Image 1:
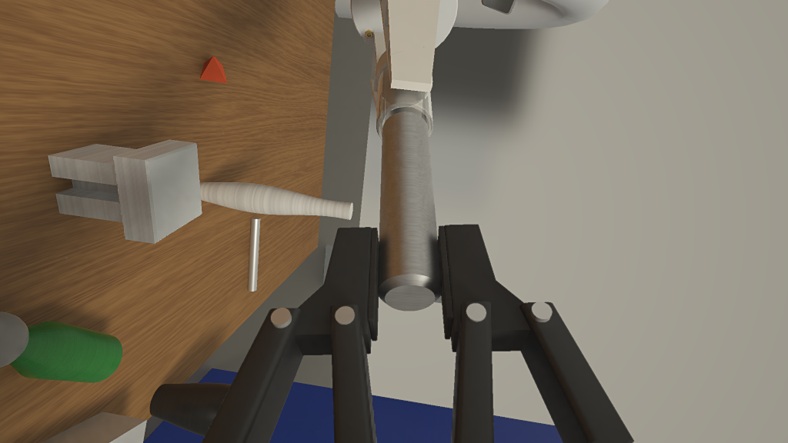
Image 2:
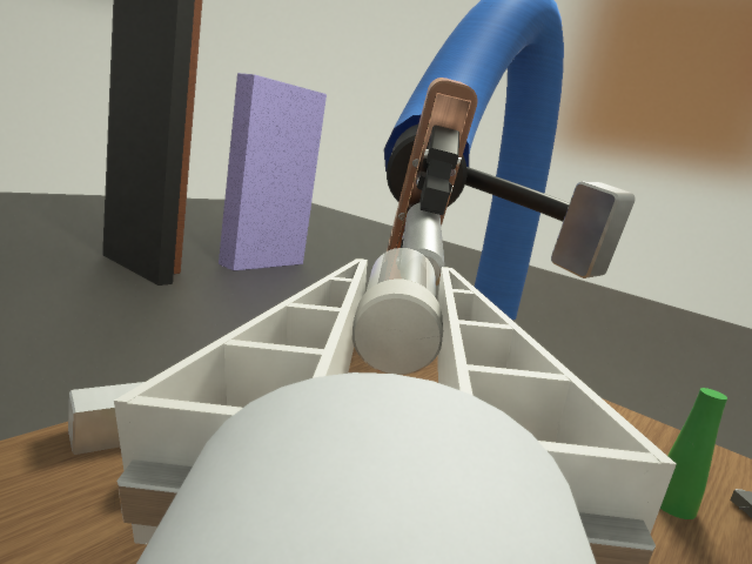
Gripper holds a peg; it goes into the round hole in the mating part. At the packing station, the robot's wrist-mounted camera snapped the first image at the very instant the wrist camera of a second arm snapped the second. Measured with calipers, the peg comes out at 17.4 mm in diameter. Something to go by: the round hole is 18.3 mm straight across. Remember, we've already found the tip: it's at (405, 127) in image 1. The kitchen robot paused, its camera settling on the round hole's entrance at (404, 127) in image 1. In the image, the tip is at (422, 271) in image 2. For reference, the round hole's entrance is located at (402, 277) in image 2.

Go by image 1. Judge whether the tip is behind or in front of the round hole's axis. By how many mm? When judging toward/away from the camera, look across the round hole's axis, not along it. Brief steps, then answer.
Image 1: tip at (405, 127), round hole at (404, 127)
Image 2: tip at (422, 271), round hole at (402, 277)
Let g be the gap along the axis, d the offset away from image 1's camera, and s the offset to the right in image 1
s ≈ 0.2 mm
In image 1 it looks 0.3 mm out along the axis: 0.6 g + 0.8 d = 0.3
In image 2 it looks 7.2 mm across the axis (right is positive): -0.99 d + 0.14 s = 7.2
Solving: g = 10.2 mm, d = -7.2 mm
=> 7.2 mm in front
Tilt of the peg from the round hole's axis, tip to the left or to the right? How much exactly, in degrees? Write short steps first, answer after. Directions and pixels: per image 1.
Tip at (405, 127)
50 mm back along its center line: (407, 227)
If it were straight, that would be at (406, 227)
The difference has a component of 1.4 px to the right
At about 3.28 px/mm, that's 1.4 / 3.28 = 0.4 mm
Its rear end leans asin(0.4 / 50) = 0° that way
=> 0 degrees
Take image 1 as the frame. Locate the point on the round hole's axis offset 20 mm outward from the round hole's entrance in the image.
(405, 159)
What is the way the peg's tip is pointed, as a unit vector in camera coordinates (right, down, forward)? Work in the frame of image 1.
[-0.01, -0.75, 0.66]
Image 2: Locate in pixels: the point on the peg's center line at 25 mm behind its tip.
(422, 250)
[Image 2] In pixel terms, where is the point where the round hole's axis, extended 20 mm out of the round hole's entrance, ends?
(404, 259)
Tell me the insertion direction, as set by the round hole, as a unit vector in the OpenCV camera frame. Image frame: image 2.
[-0.08, 0.38, -0.92]
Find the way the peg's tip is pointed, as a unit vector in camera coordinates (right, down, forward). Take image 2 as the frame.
[-0.08, 0.38, -0.92]
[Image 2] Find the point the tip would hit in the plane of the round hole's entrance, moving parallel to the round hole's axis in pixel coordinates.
(422, 281)
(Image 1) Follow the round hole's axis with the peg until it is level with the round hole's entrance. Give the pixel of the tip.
(404, 112)
